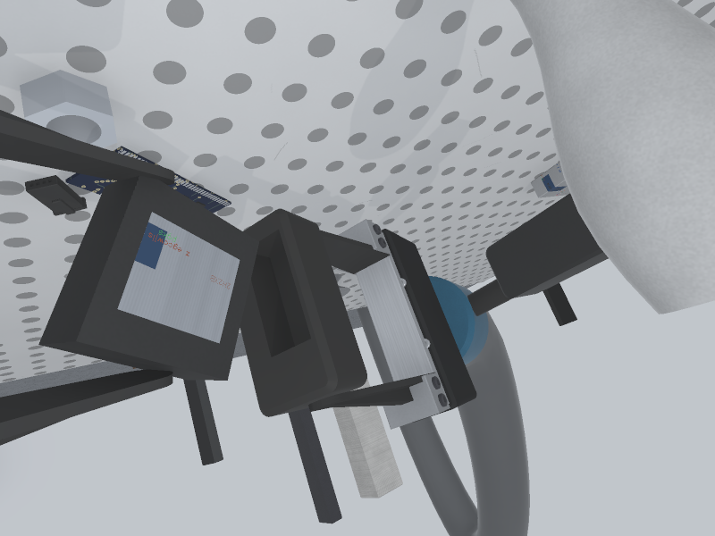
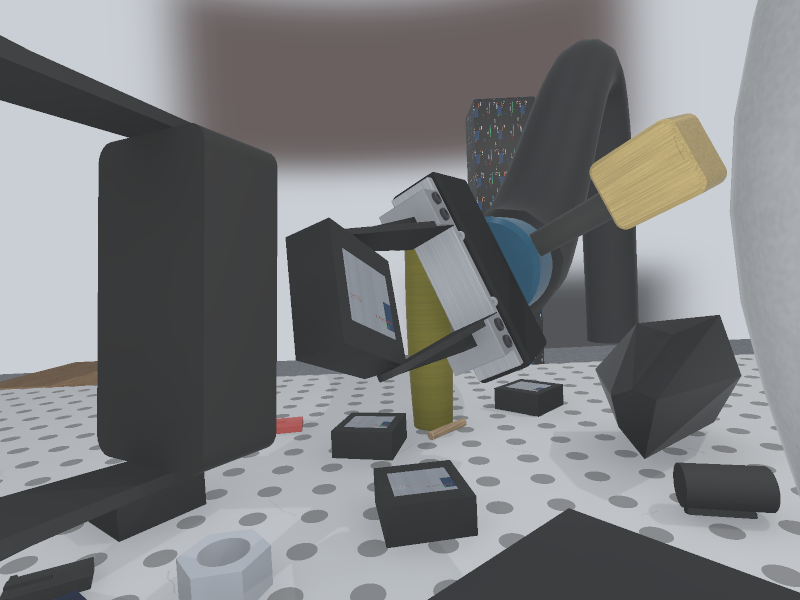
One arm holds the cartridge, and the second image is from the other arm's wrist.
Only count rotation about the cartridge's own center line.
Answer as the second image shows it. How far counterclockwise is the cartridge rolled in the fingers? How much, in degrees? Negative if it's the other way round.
-8
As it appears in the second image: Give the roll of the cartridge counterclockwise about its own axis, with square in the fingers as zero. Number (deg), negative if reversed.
-8
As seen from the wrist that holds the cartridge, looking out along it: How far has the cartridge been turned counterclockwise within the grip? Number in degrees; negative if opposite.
8
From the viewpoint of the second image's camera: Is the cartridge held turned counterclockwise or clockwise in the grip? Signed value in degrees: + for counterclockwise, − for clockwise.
-8
